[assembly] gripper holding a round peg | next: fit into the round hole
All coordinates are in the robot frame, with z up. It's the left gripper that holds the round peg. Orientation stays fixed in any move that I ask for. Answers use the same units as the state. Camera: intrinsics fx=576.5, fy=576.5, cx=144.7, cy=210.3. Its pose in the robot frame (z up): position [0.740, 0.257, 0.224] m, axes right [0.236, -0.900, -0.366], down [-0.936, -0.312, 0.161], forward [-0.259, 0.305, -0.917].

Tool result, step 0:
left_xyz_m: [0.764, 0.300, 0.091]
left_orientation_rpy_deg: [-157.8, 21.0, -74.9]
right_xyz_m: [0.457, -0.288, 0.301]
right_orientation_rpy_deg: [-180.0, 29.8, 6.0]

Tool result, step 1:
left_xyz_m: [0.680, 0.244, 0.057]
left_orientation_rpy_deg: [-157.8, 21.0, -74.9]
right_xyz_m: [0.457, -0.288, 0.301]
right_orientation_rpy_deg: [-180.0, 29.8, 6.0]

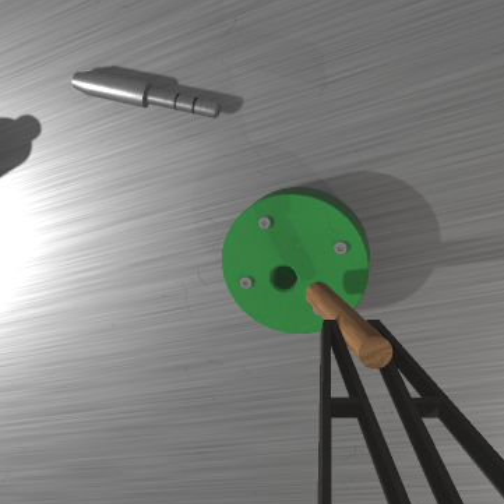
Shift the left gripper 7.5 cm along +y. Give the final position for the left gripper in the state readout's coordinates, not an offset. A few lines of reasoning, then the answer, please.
Now at [0.680, 0.244, 0.057]
Move by [0.000, 0.075, 0.000]
x: 0.680 + 0.000 = 0.680
y: 0.244 + 0.075 = 0.319
z: 0.057 + 0.000 = 0.057
=> [0.680, 0.319, 0.057]
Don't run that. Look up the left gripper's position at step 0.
[0.764, 0.300, 0.091]
